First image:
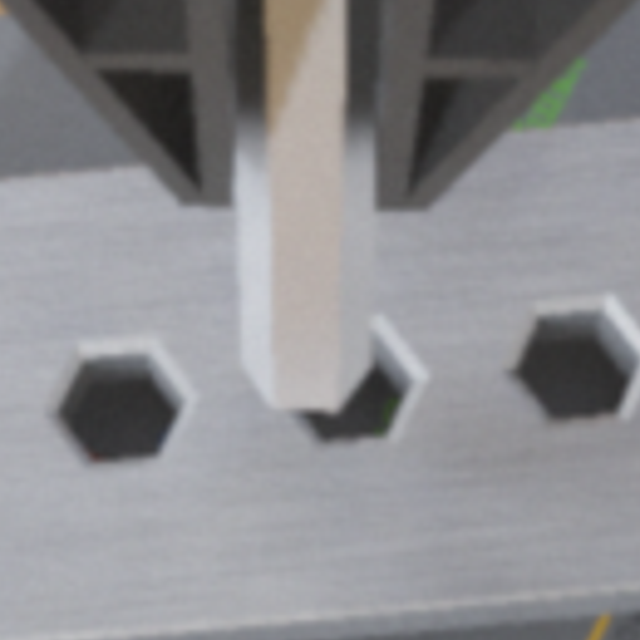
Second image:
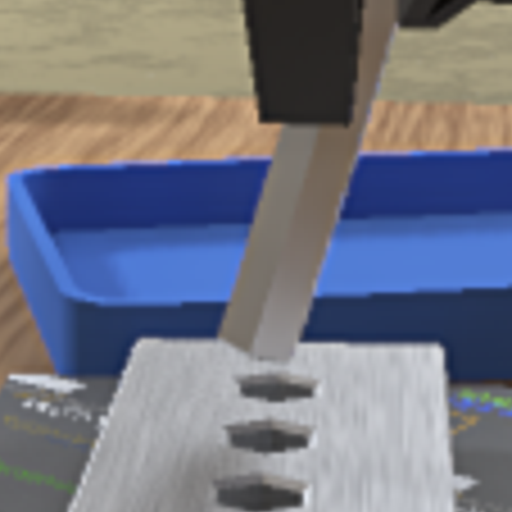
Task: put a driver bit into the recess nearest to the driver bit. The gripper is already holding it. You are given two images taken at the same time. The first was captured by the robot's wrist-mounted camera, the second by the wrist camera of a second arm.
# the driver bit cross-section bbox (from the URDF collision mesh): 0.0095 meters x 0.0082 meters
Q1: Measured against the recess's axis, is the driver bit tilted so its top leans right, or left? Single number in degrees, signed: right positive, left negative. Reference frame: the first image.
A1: -2

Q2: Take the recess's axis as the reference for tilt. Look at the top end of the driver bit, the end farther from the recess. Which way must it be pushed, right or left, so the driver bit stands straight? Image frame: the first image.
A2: Right

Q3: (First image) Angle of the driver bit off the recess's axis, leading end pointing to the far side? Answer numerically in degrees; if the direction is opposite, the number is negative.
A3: -16

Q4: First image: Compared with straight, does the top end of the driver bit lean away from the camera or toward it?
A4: away

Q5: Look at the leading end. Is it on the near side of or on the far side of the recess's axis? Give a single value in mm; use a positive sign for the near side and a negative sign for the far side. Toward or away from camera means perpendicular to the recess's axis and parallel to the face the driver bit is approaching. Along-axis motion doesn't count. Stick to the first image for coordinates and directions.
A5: 2.3

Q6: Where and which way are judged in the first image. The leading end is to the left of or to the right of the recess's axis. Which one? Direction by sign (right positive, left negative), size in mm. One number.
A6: -3.3

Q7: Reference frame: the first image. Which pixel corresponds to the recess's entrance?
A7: [349, 382]

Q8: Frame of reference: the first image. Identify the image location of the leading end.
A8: [306, 368]

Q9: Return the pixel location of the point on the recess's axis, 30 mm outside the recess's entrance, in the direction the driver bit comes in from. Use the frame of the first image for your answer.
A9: [361, 230]

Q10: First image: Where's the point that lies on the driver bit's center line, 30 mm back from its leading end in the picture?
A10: [307, 95]

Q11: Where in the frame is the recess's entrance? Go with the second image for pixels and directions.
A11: [268, 435]

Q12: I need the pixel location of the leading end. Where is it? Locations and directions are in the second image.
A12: [256, 348]

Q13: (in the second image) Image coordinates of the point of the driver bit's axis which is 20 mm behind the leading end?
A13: [309, 176]

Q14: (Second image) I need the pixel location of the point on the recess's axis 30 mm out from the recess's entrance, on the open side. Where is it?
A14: [271, 162]

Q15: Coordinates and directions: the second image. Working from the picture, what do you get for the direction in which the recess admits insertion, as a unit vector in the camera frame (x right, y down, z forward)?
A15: [0.03, 0.96, 0.26]

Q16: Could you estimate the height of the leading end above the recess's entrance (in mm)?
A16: 8.7 mm

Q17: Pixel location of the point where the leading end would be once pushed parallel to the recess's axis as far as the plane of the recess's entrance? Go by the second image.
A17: [255, 424]

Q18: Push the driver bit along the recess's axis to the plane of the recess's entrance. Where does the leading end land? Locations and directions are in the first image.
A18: [305, 407]

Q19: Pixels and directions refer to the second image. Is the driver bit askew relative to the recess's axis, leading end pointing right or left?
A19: Left
